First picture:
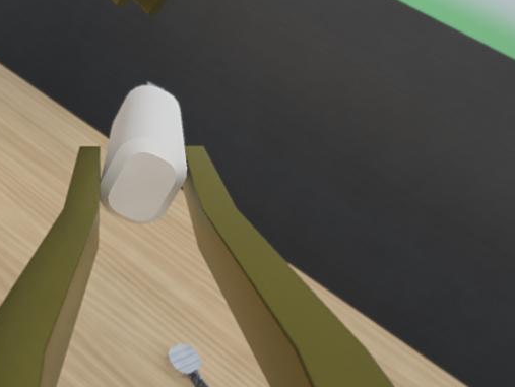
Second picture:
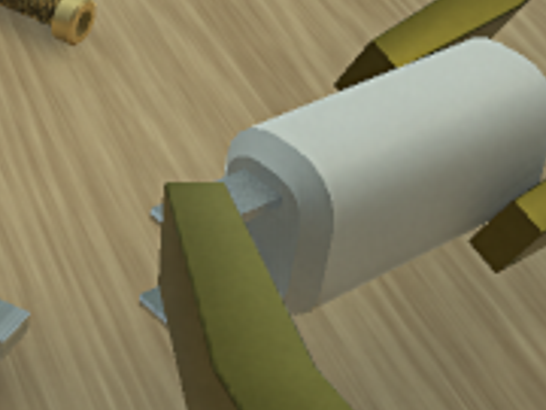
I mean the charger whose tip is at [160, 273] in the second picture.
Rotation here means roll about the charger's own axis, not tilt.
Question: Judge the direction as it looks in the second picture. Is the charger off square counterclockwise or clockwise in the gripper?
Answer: Counterclockwise

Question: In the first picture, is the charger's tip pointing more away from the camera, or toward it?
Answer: Away
